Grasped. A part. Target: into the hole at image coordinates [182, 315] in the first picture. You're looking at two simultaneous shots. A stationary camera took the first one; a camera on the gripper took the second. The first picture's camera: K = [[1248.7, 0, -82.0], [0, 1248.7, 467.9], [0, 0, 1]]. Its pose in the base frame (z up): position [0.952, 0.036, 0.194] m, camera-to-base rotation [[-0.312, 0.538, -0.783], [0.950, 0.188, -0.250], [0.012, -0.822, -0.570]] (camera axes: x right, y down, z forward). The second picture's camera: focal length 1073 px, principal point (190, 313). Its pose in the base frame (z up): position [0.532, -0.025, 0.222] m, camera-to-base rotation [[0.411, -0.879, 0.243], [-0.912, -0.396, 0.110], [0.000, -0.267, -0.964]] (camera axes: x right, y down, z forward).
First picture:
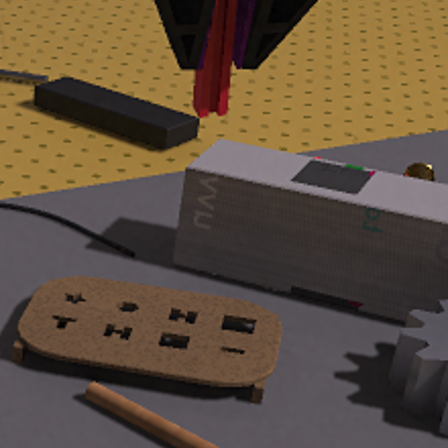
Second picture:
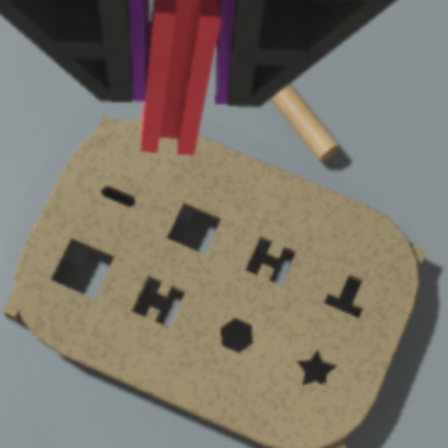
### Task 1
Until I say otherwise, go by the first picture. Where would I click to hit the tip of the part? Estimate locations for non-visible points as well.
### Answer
(209, 110)

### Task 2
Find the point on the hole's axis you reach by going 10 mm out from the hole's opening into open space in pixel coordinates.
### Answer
(186, 287)

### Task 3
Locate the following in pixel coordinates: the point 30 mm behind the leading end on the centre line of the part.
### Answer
(218, 4)

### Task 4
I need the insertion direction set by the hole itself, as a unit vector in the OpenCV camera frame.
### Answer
[-0.01, 0.82, 0.57]

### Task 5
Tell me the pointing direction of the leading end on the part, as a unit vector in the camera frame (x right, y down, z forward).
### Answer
[0.07, 0.77, 0.64]

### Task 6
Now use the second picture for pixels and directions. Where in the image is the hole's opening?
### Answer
(159, 301)

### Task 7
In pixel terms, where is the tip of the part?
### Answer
(168, 130)

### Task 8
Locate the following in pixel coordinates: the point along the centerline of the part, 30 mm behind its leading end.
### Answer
(186, 6)

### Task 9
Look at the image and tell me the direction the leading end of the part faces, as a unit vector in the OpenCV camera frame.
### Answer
[-0.09, 0.34, 0.94]

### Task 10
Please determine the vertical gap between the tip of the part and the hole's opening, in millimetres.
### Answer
68.9 mm

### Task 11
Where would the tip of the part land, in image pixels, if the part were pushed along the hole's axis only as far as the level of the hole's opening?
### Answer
(174, 271)

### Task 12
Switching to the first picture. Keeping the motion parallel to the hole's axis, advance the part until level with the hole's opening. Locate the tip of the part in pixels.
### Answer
(177, 325)

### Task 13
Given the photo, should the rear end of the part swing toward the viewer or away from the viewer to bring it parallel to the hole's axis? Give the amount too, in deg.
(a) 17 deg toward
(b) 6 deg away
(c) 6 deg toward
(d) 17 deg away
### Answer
b

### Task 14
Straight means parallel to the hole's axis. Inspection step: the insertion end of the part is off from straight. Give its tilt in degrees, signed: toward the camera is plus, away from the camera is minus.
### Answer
-6°

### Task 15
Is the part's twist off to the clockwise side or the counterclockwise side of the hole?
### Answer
counterclockwise

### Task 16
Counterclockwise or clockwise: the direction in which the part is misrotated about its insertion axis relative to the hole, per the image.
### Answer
counterclockwise

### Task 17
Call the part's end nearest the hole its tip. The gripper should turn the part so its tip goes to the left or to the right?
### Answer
So the tip goes to the left.

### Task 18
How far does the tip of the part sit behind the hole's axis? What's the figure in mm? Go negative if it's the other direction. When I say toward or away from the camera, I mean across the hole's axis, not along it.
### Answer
-7.2

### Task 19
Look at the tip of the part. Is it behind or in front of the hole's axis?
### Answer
in front

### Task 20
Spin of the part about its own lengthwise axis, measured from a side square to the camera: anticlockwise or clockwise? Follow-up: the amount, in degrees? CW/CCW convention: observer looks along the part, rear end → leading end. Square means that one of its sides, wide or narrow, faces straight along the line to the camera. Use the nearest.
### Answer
Can't tell exactly from this view: somewhere between 13 deg clockwise and 21 deg anticlockwise. I'd look again from closer, or from another side.
